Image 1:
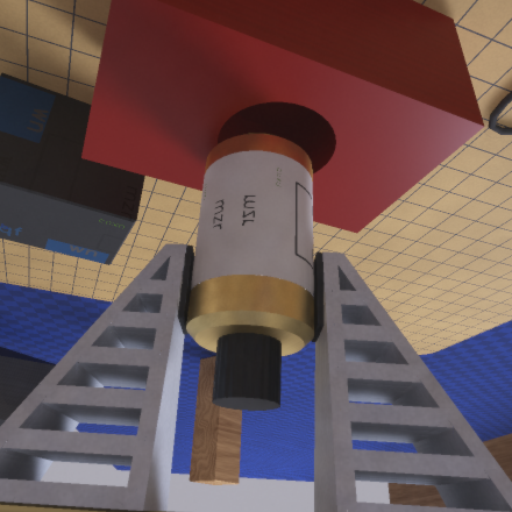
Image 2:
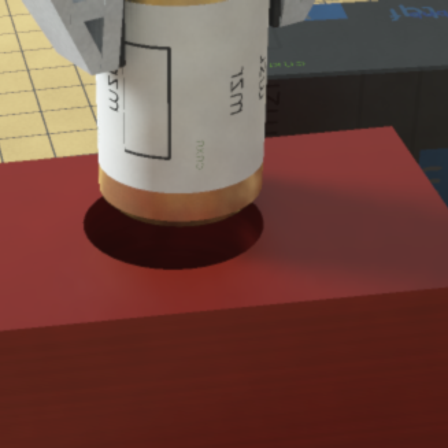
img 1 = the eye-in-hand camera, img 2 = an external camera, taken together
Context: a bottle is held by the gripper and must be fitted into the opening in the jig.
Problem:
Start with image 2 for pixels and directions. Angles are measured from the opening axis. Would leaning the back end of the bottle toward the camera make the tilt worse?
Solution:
No
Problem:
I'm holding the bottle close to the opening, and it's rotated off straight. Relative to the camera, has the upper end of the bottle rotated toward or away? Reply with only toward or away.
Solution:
away
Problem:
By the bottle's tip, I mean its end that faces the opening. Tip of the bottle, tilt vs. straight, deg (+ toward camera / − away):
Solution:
2.2°
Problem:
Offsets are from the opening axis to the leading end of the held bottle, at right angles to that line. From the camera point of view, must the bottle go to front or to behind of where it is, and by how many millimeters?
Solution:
To front, 6 mm
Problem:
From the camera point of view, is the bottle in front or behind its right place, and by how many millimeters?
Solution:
Behind, 6 mm
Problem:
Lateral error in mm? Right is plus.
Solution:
1 mm
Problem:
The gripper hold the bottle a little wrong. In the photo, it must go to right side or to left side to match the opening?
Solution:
Left side
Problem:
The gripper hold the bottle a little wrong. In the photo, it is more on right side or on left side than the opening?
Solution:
Right side
